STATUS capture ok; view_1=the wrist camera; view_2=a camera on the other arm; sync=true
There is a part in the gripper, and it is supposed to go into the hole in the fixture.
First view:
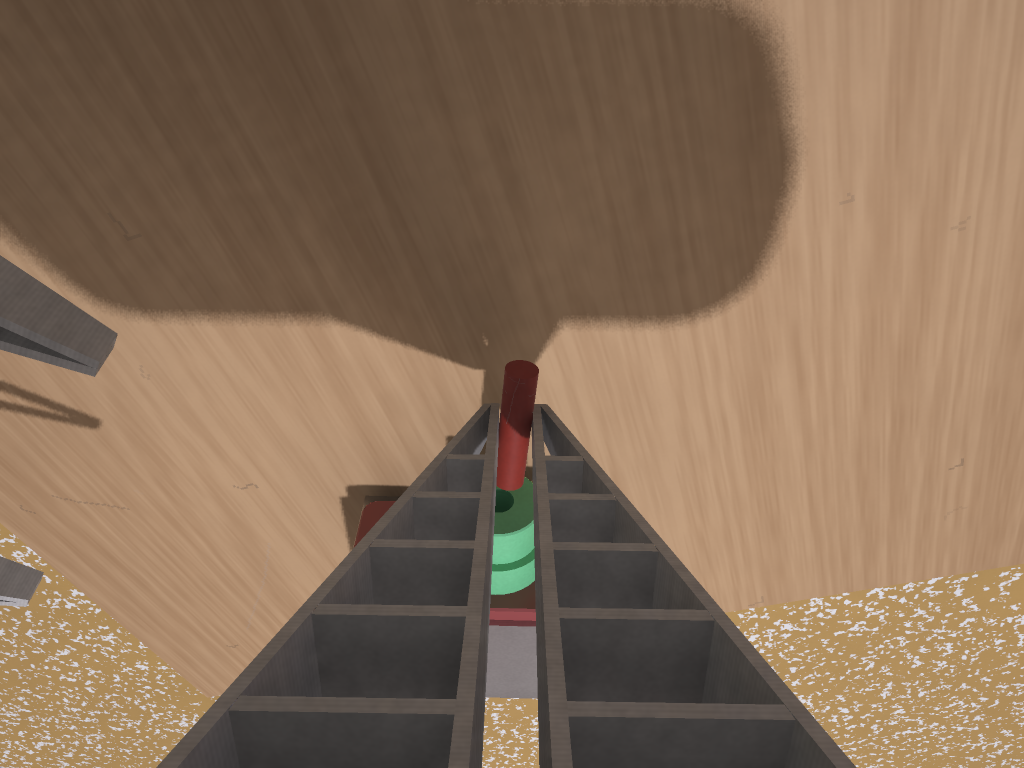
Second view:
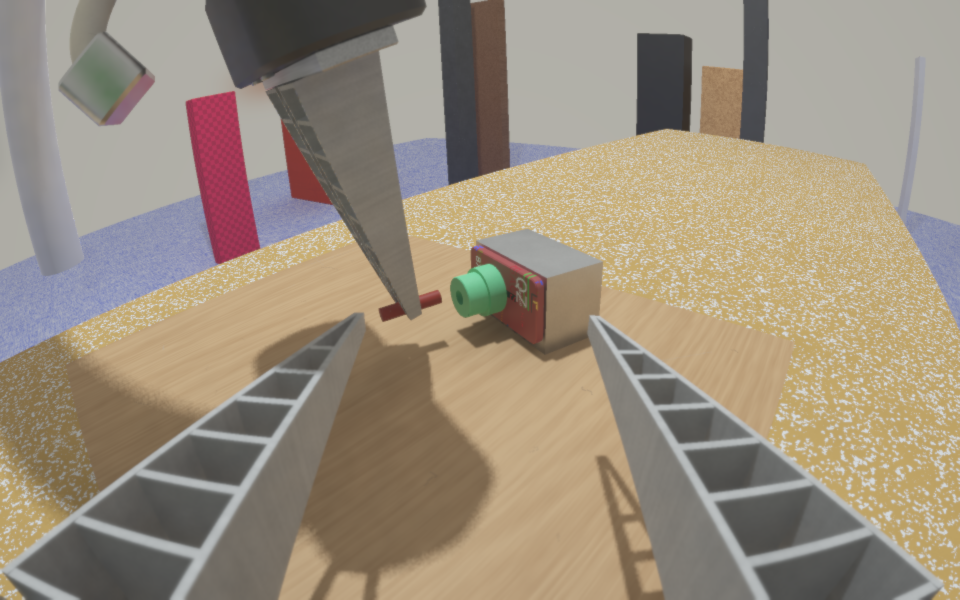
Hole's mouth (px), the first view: [498, 500]
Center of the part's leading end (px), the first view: [508, 480]
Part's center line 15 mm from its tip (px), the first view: [515, 426]
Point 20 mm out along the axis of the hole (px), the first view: [499, 437]
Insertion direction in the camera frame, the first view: [-0.03, 0.78, 0.63]
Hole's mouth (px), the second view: [459, 297]
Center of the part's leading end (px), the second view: [439, 296]
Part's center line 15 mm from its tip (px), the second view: [410, 305]
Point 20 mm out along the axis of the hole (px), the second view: [421, 308]
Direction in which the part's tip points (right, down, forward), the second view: [0.89, -0.29, 0.35]
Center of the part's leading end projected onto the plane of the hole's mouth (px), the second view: [457, 291]
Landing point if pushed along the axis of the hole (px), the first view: [507, 508]

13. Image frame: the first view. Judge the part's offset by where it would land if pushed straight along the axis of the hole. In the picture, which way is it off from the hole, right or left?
right

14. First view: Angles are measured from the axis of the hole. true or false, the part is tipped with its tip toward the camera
true

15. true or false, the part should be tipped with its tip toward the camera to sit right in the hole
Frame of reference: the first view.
false

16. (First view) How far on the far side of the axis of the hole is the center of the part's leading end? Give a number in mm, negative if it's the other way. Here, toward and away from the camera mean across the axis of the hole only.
-2

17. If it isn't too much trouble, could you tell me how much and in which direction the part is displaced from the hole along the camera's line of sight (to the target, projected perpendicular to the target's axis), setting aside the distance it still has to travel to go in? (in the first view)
2 mm toward the camera

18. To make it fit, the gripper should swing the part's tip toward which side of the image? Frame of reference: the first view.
Right

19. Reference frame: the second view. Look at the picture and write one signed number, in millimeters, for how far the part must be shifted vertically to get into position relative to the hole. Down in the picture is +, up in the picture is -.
+3 mm

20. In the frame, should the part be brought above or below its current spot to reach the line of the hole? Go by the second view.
Below

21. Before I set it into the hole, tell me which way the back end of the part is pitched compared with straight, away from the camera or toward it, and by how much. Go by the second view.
Away from the camera by 5°
